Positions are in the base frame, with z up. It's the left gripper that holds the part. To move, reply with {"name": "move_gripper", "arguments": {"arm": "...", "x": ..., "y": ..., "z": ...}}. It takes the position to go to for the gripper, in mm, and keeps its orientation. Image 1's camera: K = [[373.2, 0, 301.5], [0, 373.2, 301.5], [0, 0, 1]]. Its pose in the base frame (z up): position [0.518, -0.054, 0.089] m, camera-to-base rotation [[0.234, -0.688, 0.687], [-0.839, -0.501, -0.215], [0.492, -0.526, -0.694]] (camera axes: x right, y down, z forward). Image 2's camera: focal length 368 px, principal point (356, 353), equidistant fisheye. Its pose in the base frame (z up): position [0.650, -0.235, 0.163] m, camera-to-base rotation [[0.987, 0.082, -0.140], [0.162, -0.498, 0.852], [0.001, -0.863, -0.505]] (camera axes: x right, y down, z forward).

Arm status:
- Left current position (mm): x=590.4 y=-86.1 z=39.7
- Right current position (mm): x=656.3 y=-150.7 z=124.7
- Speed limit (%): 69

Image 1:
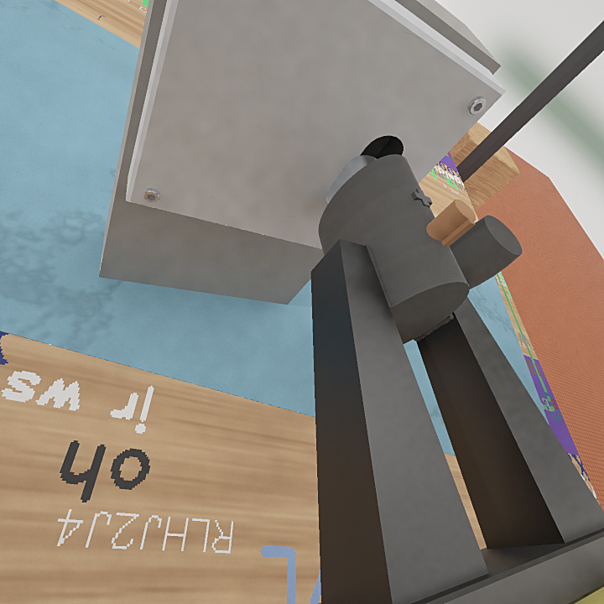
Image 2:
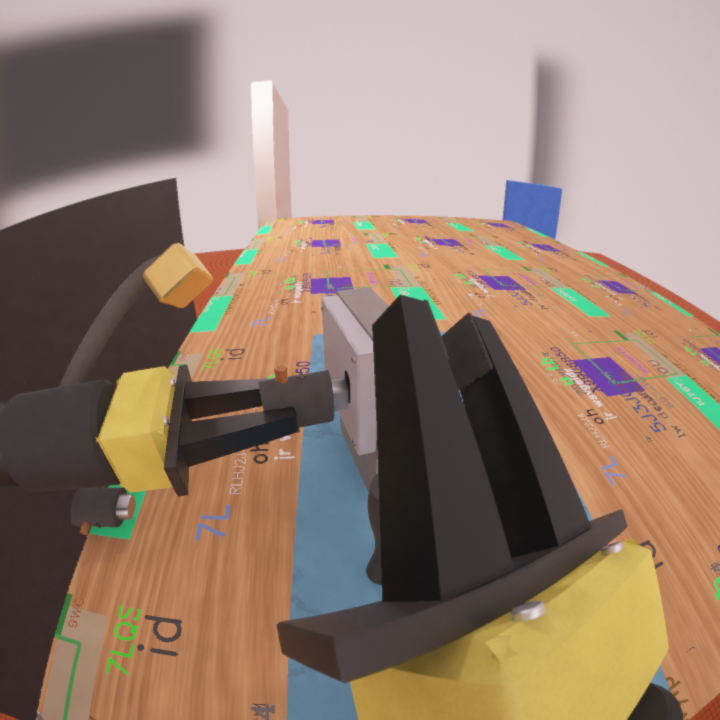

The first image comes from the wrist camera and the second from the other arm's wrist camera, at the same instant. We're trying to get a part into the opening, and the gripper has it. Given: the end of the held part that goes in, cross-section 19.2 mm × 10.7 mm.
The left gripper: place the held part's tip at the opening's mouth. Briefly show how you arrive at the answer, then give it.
Now at x=590.4 y=-86.1 z=39.7
Move by x=1.3 y=-2.2 z=6.2
x: 590.4 + 1.3 = 591.7
y: -86.1 - 2.2 = -88.3
z: 39.7 + 6.2 = 45.9
=> {"name": "move_gripper", "arguments": {"arm": "left", "x": 591.7, "y": -88.3, "z": 45.9}}
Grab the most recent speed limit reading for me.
69%
